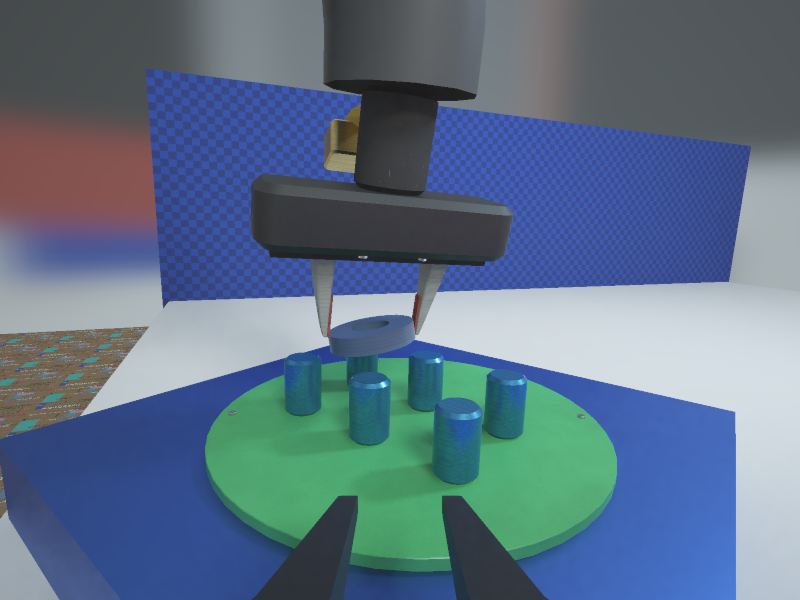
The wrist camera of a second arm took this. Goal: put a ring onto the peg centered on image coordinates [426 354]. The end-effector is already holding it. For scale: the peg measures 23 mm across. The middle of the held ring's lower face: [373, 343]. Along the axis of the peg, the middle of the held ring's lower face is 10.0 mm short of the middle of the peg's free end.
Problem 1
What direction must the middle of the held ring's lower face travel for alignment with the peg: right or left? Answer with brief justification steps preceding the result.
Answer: Lower end at [373, 343], peg at [426, 354]
Gap along the axis ≈ 10.0 mm
Pushed straight on, it lands at [373, 358]
Its miss has a component of 53.3 px left
Scale that way ≈ 1.57 px/mm
Offset = 53.3 / 1.57 = 33.9 mm
So: right

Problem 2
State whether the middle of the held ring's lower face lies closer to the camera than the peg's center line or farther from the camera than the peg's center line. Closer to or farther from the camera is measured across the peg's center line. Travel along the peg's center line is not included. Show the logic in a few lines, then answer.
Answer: Lower end at [373, 343], peg at [426, 354]
Gap along the axis ≈ 10.0 mm
Pushed straight on, it lands at [373, 358]
Its miss has a component of 5.3 px closer to the camera
Scale that way ≈ 0.48 px/mm
Offset = 5.3 / 0.48 = 11.0 mm
So: closer
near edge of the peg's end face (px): [427, 359]
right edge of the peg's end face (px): [441, 355]
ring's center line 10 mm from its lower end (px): [370, 327]
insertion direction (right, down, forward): [-0.03, 0.98, 0.18]
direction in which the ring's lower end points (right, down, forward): [0.15, 0.97, 0.17]
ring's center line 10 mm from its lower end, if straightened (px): [373, 327]
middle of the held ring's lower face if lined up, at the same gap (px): [427, 339]
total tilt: 10 degrees
